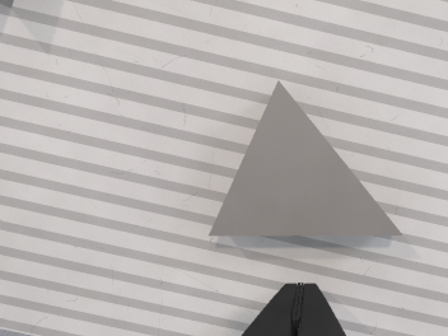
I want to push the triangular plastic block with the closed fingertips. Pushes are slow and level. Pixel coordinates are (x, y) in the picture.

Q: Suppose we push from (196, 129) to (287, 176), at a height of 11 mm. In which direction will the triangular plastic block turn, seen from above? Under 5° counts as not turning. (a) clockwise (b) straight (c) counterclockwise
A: b
